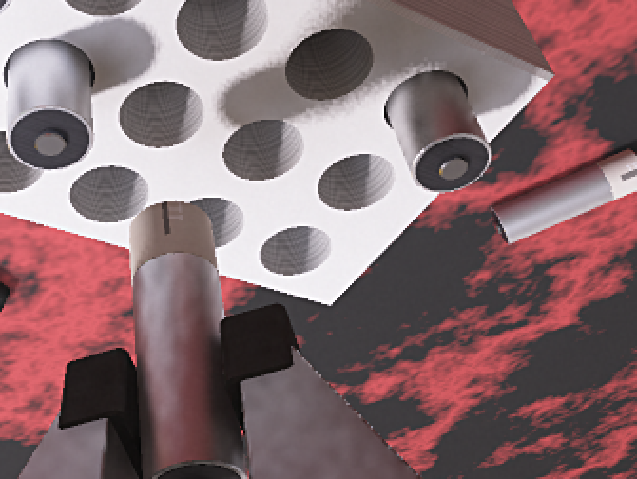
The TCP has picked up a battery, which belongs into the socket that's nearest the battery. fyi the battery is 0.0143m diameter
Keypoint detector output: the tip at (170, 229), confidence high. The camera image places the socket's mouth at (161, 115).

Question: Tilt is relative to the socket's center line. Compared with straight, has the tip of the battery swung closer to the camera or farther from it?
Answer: farther

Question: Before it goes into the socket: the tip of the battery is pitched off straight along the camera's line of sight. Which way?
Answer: Away from the lens

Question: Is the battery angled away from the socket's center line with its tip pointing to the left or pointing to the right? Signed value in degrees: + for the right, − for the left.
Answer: 1

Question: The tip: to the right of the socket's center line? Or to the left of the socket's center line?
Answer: Left

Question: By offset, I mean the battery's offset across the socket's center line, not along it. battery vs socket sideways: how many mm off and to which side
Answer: 1 mm, left

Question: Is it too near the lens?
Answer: No

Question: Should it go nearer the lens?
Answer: Yes

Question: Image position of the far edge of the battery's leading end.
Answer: (174, 258)

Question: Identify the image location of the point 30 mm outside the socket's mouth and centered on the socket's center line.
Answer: (178, 234)

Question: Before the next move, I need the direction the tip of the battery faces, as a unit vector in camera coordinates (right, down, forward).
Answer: [-0.07, -0.71, 0.71]

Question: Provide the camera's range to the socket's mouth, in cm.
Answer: 17.9 cm

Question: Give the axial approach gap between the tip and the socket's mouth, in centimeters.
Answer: 2.4

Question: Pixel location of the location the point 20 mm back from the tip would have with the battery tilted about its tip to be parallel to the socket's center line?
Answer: (182, 322)

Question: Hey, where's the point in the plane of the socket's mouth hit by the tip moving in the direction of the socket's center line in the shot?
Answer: (158, 135)
